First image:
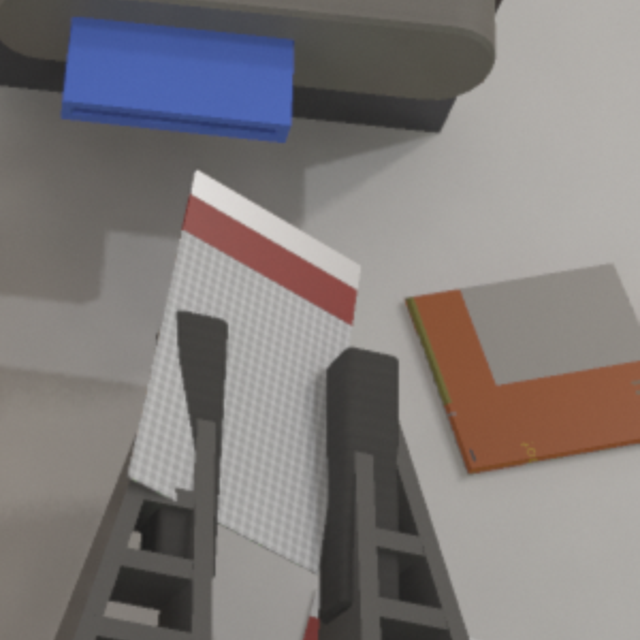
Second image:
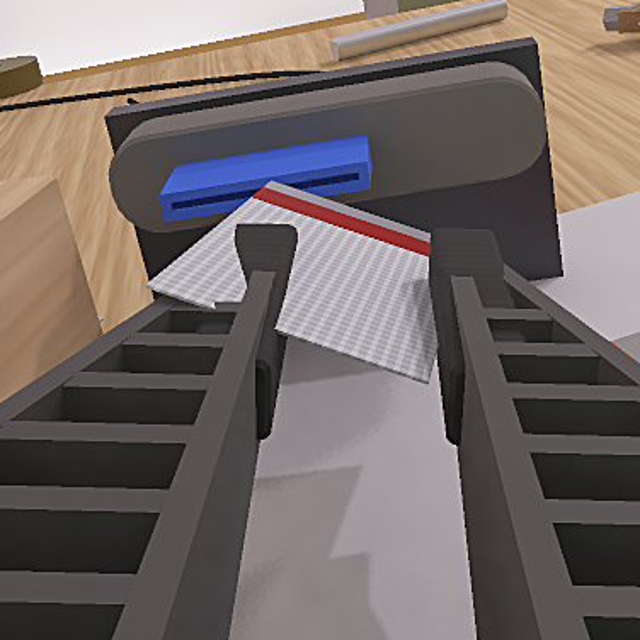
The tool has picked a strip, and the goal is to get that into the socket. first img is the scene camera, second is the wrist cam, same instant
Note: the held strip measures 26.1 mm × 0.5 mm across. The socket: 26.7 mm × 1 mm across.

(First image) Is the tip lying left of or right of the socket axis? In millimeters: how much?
right, 14 mm
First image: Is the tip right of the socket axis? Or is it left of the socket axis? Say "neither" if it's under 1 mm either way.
right
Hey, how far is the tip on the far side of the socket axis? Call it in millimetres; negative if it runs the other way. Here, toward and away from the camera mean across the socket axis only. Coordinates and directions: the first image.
3
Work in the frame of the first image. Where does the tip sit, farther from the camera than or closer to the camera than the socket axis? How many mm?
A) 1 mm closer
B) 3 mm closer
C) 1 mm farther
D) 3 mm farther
D
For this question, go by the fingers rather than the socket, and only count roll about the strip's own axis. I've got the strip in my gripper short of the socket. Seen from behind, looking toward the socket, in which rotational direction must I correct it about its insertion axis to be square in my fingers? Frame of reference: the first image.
Counter-clockwise
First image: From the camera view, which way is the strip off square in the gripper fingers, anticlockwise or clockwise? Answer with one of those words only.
clockwise
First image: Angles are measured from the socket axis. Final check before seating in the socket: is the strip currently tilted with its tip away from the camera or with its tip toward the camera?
It is tilted with its tip 8.8° away from the camera.
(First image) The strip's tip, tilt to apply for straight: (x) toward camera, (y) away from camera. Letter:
x
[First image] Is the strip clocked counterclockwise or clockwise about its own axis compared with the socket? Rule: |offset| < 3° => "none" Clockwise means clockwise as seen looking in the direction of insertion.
clockwise
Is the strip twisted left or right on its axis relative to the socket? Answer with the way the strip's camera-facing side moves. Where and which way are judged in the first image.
right
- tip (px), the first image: x=278, y=219
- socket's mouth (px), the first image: x=174, y=122
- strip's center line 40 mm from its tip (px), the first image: x=232, y=481
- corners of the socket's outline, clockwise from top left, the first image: x=74, y=108, x=276, y=130, x=274, y=135, x=73, y=113
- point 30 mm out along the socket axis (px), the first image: x=158, y=322
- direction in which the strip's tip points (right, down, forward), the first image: [0.25, -0.78, 0.57]
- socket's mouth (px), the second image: x=264, y=192
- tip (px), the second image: x=366, y=214
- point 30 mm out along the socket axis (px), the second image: x=239, y=276
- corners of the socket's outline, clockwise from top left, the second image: x=172, y=203, x=356, y=173, x=358, y=180, x=174, y=210
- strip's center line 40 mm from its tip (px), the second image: x=300, y=312
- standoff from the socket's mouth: 12 mm
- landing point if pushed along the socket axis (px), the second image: x=366, y=183
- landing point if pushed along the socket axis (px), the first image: x=282, y=139
